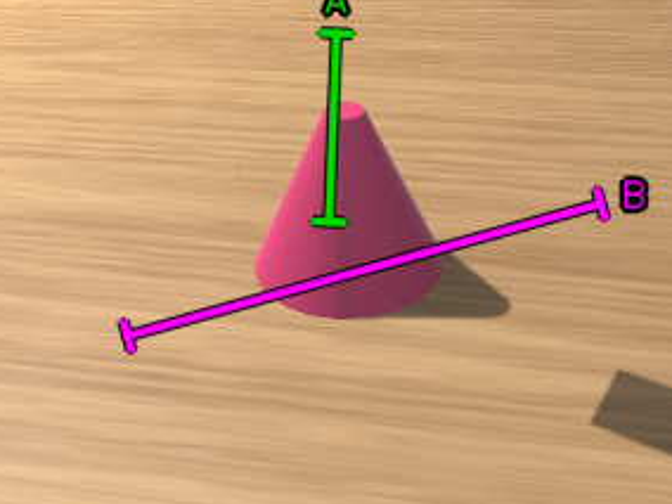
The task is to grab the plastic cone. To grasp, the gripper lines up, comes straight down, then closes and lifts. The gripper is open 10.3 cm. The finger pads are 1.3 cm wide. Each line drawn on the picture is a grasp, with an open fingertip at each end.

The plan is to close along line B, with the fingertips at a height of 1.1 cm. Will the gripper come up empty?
Yes.
